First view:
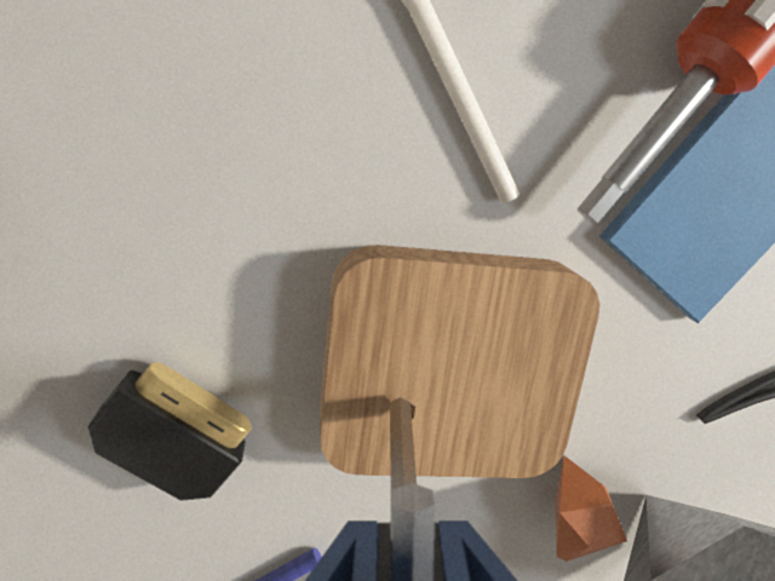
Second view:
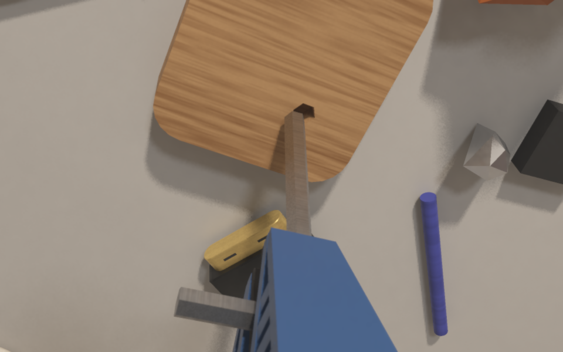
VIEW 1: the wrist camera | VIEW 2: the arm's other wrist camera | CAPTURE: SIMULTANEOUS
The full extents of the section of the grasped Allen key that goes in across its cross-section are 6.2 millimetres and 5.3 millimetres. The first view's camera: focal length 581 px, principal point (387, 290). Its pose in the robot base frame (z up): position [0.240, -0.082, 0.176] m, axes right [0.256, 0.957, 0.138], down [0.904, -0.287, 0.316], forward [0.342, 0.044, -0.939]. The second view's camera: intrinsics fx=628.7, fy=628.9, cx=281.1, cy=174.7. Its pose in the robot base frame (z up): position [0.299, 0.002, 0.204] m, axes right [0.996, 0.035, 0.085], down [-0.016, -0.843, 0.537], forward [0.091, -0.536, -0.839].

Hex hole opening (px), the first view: (403, 412)
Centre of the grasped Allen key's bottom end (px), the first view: (400, 407)
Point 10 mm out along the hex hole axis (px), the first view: (410, 432)
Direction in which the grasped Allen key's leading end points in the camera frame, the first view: [0.00, -0.28, 0.96]
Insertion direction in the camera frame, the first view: [-0.14, -0.32, 0.94]
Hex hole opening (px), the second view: (304, 113)
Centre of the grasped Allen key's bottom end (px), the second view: (294, 118)
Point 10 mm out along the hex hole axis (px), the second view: (308, 130)
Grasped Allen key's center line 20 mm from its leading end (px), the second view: (296, 161)
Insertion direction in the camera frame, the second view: [-0.08, -0.54, 0.84]
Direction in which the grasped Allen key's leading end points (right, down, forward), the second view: [-0.01, -0.64, 0.77]
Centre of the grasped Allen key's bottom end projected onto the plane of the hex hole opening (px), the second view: (293, 115)
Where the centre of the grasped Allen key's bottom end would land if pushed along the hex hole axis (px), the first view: (398, 403)

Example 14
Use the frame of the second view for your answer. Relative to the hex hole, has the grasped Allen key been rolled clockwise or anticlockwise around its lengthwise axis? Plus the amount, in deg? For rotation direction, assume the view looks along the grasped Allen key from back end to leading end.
Anticlockwise, 7°

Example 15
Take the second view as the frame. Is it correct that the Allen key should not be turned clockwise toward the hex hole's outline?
No

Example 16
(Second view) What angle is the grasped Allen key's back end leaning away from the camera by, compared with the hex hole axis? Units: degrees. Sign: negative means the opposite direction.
+6

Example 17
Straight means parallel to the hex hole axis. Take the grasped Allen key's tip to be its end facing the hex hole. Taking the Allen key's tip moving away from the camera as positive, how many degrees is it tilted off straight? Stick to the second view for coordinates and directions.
-6°

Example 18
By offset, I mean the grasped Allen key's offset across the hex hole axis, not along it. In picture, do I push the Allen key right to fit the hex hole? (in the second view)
Yes

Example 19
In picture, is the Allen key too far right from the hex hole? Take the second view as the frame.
No
